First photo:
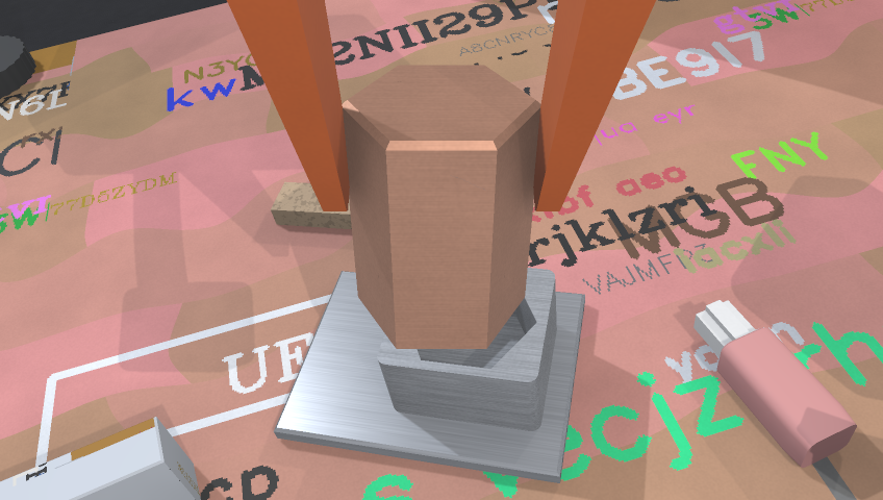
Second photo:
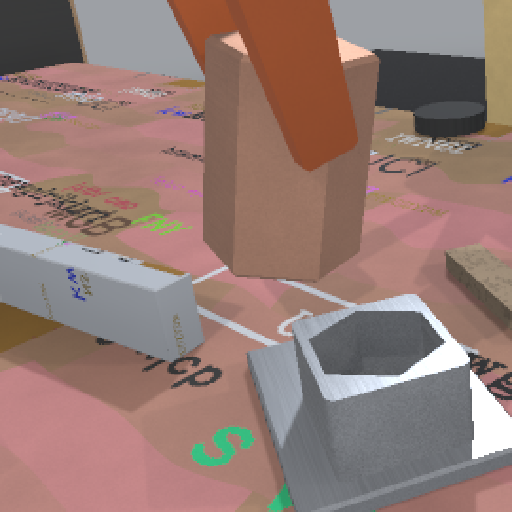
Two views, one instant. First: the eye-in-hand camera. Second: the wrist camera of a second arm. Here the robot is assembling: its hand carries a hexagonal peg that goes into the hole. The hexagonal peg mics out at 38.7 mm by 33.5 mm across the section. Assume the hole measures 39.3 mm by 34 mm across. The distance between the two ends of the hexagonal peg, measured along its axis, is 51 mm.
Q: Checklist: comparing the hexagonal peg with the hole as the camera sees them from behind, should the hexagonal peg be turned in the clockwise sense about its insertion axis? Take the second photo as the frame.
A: Yes
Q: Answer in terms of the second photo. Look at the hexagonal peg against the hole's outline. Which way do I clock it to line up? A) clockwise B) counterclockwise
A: A
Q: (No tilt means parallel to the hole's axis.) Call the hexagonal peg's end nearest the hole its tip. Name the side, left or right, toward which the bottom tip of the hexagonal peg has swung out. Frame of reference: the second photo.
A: left
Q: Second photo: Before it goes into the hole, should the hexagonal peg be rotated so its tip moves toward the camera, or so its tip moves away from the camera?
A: It should be rotated so its tip moves toward the camera.
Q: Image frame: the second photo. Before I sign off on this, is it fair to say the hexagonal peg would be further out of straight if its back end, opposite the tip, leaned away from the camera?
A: No
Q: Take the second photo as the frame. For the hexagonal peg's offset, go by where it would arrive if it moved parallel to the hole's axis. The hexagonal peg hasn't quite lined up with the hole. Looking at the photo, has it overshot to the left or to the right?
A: It has overshot to the left.
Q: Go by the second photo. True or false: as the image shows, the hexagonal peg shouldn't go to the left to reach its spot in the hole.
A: True
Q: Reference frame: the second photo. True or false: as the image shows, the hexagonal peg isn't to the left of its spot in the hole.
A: False
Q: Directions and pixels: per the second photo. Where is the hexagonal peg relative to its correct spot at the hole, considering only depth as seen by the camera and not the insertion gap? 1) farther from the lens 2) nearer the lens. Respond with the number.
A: 2
